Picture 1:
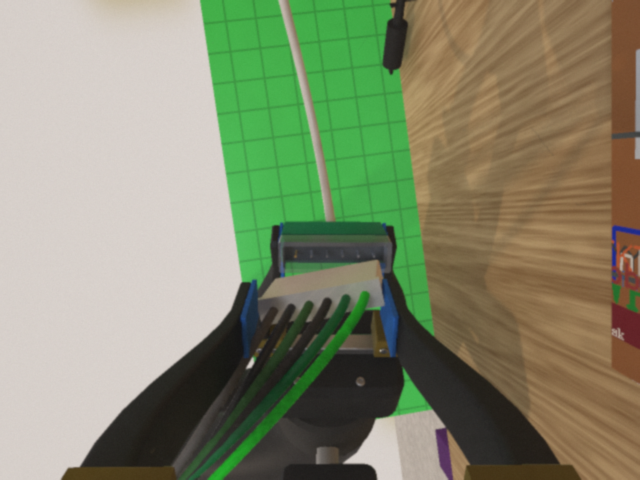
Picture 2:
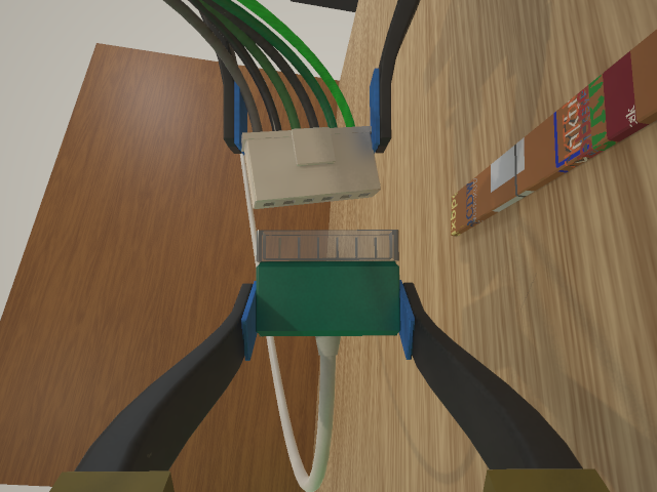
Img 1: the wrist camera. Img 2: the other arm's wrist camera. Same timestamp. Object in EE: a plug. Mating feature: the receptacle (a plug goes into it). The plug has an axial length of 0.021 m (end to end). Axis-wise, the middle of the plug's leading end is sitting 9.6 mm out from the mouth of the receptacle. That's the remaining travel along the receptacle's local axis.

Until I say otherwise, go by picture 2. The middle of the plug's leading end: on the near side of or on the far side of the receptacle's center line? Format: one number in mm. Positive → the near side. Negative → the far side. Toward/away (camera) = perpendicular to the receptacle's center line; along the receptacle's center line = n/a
5.1
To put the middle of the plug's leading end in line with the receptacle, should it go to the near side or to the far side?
far side
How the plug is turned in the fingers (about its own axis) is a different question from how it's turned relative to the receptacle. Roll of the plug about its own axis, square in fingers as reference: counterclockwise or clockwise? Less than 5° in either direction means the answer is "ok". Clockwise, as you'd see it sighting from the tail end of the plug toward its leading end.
counterclockwise
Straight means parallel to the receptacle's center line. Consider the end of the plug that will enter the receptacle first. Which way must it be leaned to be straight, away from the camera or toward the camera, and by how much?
Away from the camera, 2°
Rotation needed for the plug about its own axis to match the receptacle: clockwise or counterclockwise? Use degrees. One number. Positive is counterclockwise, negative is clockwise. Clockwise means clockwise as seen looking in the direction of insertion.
-15
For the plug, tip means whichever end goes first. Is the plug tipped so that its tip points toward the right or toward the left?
Its tip points toward the right.
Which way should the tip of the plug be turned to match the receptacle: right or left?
Left
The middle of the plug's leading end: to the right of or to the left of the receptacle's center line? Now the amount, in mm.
left, 2.9 mm
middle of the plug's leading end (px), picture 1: (327, 280)
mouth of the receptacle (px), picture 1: (335, 257)
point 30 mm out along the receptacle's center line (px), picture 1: (338, 290)
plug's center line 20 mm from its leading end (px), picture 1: (318, 302)
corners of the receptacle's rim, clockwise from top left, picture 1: (282, 246), (387, 246), (386, 269), (283, 268)
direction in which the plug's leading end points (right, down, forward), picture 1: [0.16, -0.26, 0.95]
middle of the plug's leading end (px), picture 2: (318, 199)
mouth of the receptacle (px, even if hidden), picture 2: (327, 232)
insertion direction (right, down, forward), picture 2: [0.01, 0.99, -0.11]
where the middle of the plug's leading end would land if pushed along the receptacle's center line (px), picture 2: (318, 230)
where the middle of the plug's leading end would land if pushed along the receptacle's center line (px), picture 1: (327, 270)
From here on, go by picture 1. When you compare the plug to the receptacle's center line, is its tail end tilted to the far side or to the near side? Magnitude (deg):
near side, 3°
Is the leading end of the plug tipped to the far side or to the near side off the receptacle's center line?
far side
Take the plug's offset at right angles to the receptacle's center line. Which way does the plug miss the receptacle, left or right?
left
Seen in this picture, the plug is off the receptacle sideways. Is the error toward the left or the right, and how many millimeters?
Toward the left, 3.3 mm
